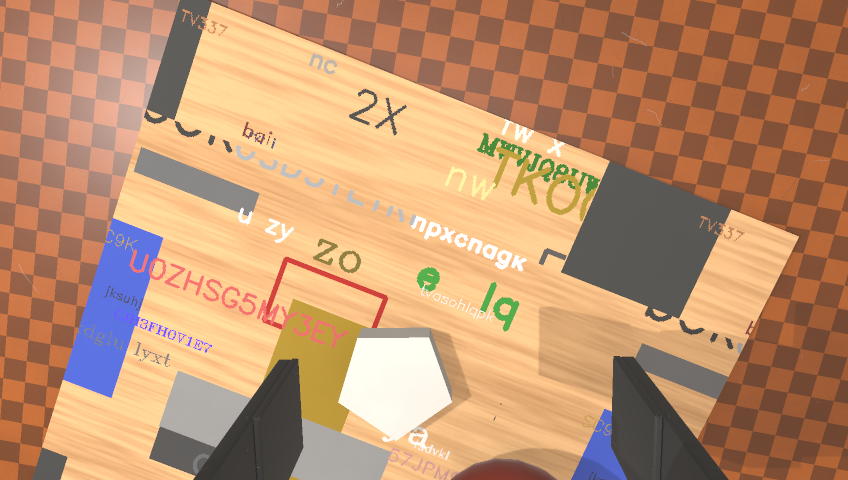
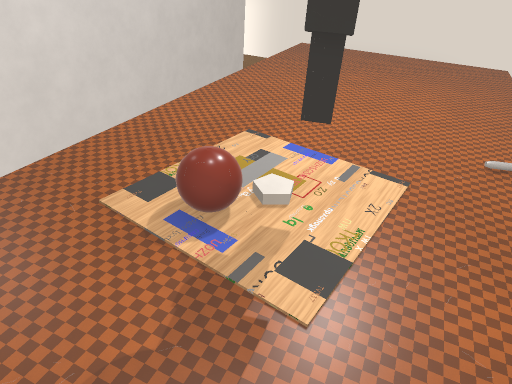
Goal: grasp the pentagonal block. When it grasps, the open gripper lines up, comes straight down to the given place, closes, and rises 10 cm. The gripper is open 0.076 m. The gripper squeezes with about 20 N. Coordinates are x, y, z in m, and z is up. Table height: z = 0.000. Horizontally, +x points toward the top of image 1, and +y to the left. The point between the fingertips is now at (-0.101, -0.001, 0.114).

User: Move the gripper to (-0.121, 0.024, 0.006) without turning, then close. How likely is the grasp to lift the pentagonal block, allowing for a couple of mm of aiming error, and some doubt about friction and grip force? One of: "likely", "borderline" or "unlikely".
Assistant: likely

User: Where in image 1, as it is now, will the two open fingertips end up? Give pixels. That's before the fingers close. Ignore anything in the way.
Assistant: (299, 339) and (485, 337)

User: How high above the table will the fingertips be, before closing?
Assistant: 0.006 m
